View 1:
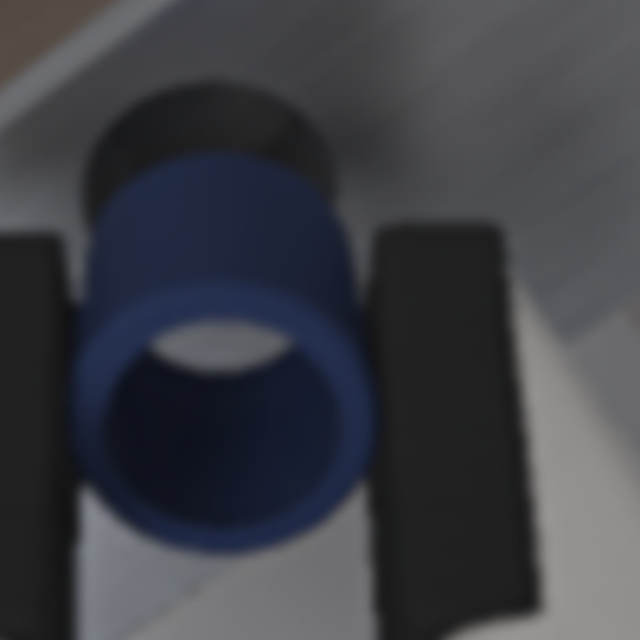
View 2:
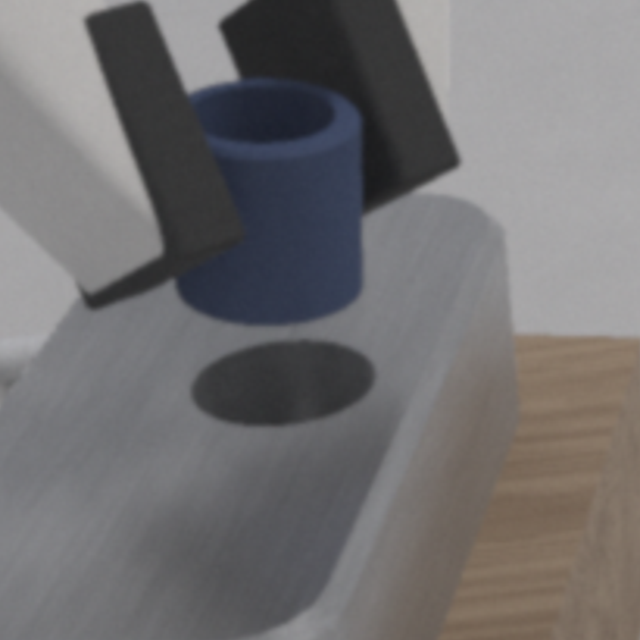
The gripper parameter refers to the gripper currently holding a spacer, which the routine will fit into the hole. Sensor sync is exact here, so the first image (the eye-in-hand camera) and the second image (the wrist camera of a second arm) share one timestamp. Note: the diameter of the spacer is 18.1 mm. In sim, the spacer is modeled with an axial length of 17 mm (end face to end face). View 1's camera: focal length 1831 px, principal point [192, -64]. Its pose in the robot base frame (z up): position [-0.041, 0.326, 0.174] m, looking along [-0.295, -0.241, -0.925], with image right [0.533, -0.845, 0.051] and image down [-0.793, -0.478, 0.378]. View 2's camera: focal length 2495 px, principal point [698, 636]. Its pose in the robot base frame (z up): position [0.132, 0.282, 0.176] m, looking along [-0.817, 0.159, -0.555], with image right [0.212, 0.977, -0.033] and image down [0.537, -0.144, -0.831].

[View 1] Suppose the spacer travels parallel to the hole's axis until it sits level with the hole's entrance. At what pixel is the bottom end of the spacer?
[209, 195]
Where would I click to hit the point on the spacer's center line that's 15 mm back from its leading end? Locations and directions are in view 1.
[221, 405]
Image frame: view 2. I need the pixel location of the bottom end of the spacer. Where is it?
[270, 283]
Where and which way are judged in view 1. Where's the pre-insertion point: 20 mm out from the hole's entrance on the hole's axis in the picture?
[228, 362]
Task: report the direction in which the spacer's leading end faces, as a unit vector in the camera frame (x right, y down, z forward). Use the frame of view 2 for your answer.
[-0.06, 0.82, 0.56]
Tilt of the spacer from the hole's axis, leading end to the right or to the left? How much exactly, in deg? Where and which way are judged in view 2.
left, 4.9°
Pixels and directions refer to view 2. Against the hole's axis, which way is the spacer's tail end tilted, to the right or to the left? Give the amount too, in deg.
right, 4.9°
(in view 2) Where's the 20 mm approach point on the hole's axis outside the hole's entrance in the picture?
[257, 194]
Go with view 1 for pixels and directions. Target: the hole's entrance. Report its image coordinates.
[209, 195]
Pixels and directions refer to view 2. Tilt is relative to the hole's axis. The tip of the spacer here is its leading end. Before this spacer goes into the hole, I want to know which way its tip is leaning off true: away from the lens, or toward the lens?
Away from the lens
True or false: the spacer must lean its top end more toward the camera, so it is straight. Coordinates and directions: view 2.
False
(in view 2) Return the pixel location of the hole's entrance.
[283, 381]
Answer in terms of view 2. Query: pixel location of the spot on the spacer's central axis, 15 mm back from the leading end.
[263, 138]
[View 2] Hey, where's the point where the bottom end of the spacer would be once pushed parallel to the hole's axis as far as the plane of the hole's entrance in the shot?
[284, 382]
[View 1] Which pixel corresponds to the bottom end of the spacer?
[219, 278]
